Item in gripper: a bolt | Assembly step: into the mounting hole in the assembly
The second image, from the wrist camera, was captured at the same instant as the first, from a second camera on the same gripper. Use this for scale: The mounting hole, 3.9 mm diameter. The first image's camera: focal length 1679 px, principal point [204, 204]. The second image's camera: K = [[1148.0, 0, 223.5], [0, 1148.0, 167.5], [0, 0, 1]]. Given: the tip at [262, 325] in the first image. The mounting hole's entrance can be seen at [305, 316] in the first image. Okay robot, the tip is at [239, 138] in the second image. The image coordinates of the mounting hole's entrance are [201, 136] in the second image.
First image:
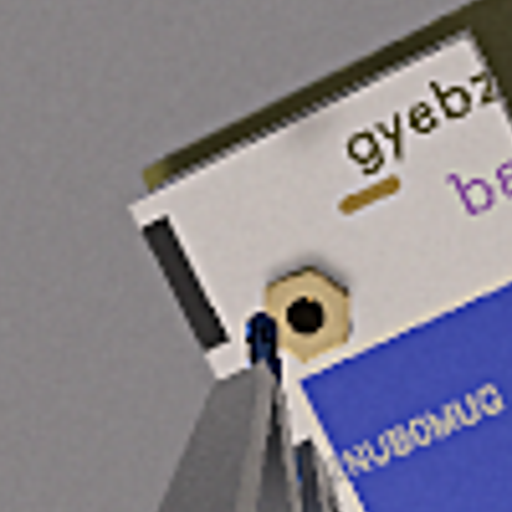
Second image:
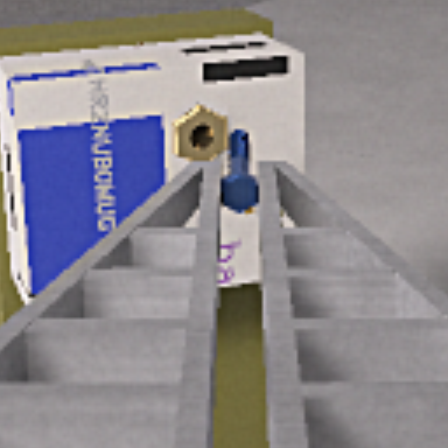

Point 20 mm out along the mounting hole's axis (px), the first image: [282, 365]
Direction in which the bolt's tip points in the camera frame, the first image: [0.00, -0.44, 0.90]
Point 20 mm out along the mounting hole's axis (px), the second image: [246, 173]
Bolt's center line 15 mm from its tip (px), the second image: [239, 169]
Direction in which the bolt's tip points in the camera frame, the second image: [0.01, -0.30, 0.95]
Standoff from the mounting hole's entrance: 1.03 cm
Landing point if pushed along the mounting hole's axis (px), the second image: [216, 121]
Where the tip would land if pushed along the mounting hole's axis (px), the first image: [275, 303]
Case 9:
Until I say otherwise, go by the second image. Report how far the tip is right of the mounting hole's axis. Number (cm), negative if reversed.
0.24
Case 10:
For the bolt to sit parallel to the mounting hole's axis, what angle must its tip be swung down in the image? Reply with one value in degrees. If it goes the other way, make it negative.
1
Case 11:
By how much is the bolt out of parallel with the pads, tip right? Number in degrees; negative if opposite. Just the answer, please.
0
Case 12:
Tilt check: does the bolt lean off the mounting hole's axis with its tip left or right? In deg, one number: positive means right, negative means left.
19
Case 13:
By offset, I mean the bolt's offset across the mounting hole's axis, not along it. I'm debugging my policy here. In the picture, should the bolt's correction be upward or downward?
Downward
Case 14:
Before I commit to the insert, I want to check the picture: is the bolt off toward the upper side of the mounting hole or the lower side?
It's off toward the upper side in the picture.
